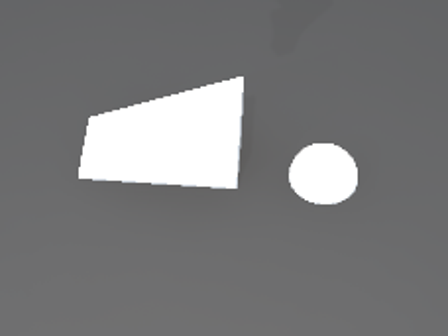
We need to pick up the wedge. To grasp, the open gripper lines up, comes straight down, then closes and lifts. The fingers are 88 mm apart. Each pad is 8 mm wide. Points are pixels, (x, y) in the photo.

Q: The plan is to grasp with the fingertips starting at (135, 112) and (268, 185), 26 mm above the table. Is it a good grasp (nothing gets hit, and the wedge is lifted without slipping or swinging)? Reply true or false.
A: false
